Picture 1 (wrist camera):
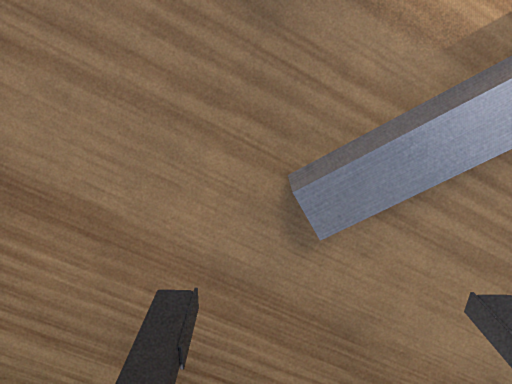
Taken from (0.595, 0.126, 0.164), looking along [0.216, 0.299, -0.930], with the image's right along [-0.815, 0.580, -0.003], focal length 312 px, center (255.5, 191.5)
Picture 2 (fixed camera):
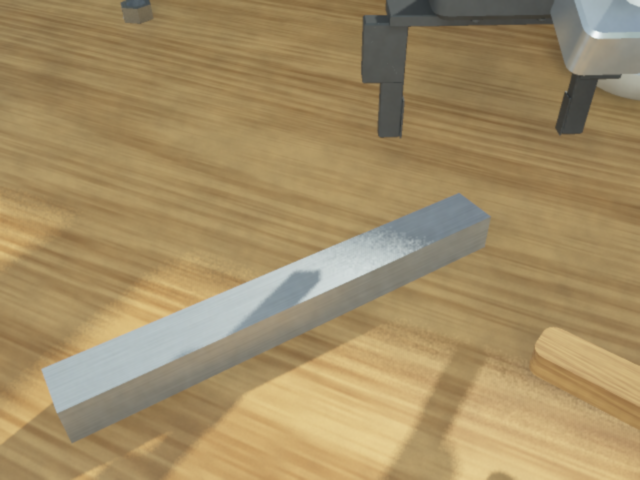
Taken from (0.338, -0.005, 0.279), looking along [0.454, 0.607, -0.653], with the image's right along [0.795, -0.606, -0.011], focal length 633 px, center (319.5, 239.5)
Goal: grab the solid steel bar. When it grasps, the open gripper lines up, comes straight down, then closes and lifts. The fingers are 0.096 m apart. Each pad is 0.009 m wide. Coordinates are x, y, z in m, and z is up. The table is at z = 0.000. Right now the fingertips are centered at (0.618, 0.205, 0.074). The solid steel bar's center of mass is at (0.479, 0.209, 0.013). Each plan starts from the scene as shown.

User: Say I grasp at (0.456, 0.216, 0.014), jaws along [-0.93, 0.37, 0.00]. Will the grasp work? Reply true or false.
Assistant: false

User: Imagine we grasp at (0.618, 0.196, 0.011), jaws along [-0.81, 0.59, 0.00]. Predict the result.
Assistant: It slips out as the fingers close.
